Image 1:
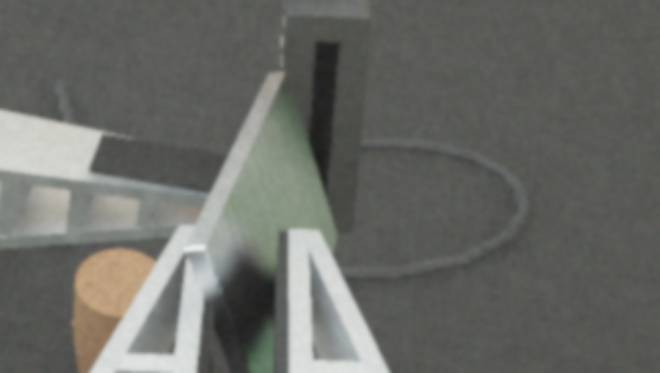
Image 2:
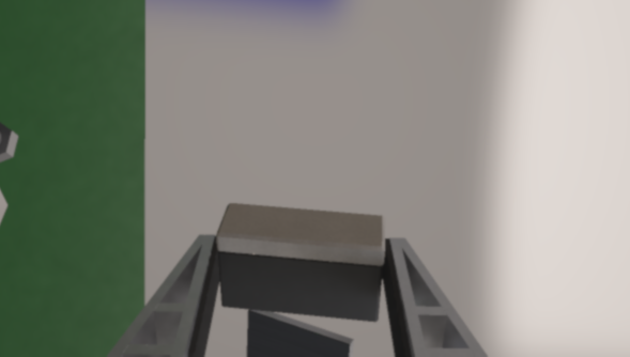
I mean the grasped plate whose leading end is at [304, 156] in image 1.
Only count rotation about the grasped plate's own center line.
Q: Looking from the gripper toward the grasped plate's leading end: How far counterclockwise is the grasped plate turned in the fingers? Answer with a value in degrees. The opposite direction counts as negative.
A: 19
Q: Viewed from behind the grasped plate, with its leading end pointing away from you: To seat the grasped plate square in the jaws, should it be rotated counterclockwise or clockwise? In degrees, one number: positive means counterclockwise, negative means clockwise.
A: -19
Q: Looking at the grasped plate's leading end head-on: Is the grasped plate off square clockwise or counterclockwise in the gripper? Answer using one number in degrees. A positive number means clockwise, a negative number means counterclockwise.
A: 19
